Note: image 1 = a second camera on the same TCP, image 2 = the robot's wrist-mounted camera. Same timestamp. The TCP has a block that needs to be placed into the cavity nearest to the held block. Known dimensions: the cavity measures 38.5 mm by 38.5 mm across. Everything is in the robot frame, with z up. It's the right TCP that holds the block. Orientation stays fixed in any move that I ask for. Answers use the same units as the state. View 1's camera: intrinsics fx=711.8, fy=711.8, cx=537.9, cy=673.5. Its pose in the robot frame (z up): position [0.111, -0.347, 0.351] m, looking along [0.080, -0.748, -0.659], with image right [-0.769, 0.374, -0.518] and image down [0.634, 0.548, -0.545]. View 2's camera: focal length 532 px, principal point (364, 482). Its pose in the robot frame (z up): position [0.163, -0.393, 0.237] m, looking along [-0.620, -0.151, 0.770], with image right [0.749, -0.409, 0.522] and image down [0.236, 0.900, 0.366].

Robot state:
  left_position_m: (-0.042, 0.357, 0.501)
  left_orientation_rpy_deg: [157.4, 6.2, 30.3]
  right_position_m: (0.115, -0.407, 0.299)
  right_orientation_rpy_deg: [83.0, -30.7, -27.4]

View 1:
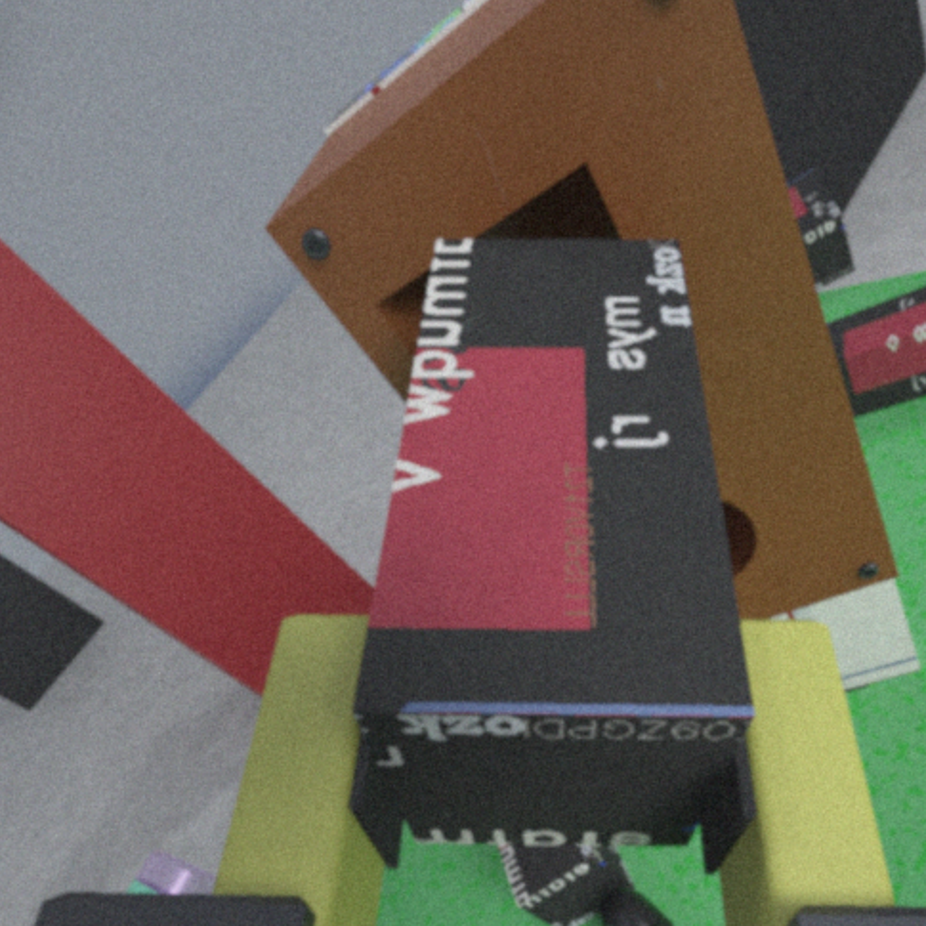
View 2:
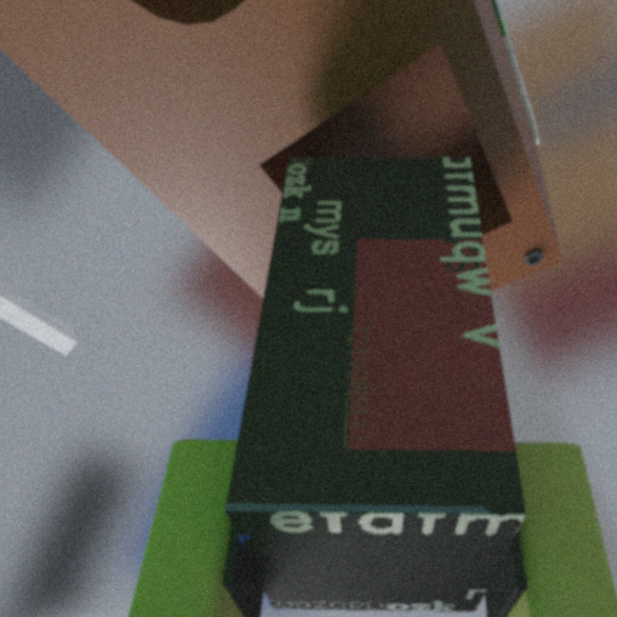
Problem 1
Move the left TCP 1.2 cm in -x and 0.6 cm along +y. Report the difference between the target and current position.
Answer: (-0.012, 0.006, 0.000)
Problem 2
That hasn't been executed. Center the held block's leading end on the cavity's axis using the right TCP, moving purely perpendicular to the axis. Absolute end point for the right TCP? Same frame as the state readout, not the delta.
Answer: (0.119, -0.409, 0.297)
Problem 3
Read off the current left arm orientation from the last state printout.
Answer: [157.4, 6.2, 30.3]
